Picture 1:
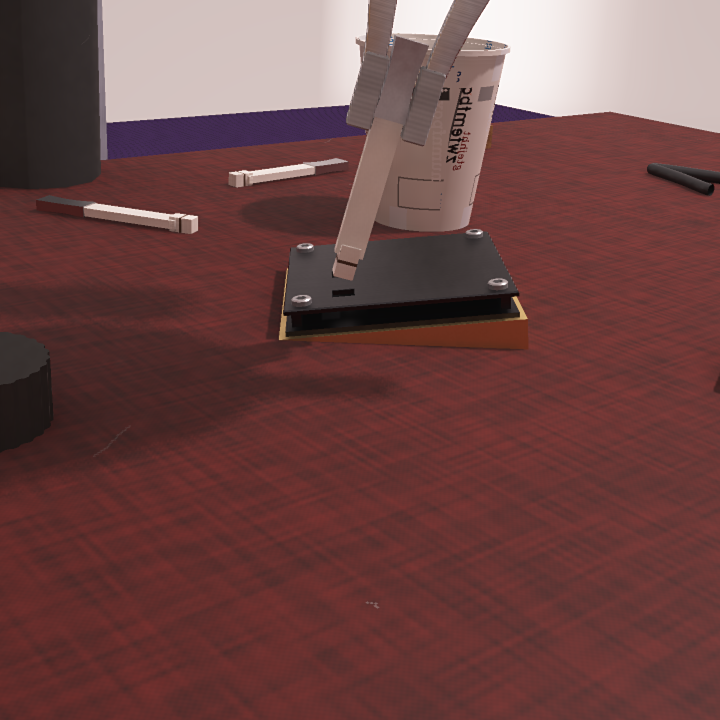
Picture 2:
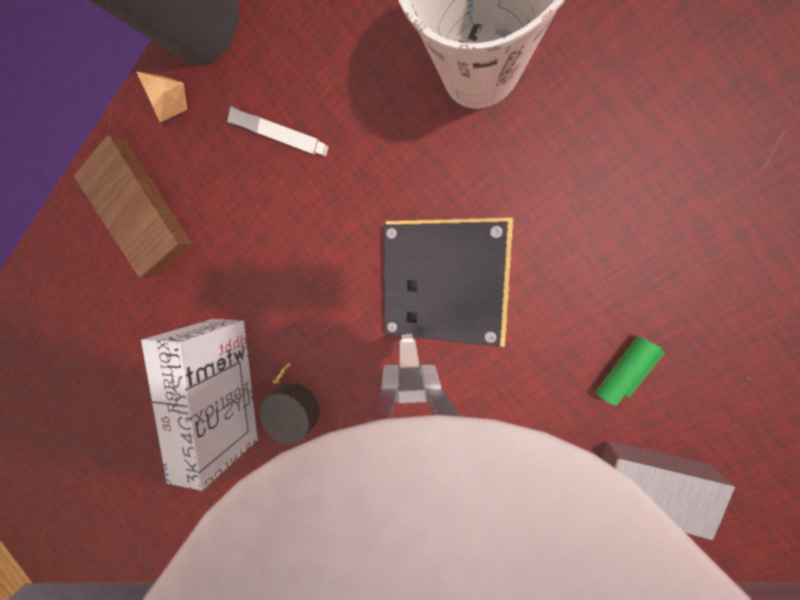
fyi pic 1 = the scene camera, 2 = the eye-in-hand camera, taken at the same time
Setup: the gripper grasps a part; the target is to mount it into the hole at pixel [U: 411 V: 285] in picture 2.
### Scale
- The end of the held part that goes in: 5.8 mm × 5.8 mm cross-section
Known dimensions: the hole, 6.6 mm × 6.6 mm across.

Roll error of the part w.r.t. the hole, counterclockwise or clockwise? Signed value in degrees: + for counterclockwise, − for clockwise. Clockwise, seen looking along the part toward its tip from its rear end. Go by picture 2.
3

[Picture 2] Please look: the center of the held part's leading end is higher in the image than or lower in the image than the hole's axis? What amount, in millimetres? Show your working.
Tip at [407, 339], hole at [411, 285]
Gap along the axis ≈ 9.0 mm
Pushed straight in, it lands at [412, 335]
Its miss has a component of 49.1 px down in the image
Scale that way ≈ 1.61 px/mm
Offset = 49.1 / 1.61 = 30.5 mm
Answer: lower, 30.5 mm

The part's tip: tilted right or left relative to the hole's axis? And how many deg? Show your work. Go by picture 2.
Tip at [407, 339]
50 mm back along its center line: [410, 374]
If it were straight, that would be at [369, 372]
The difference has a component of 38.3 px right
At about 2.17 px/mm, that's 38.3 / 2.17 = 17.6 mm
Its rear end leans asin(17.6 / 50) = 21° that way, so its tip points left
Answer: left, 21 degrees
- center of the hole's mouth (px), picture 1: [342, 273]
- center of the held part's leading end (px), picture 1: [342, 275]
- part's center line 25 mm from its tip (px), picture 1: [366, 194]
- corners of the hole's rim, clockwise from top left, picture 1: [332, 271], [352, 269], [352, 276], [332, 277]
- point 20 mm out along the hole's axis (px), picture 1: [337, 213]
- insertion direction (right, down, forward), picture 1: [0.08, 0.92, 0.37]
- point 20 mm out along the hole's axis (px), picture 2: [400, 290]
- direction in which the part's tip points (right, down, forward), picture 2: [0.00, -0.17, 0.98]
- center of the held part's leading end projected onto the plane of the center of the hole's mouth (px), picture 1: [344, 304]
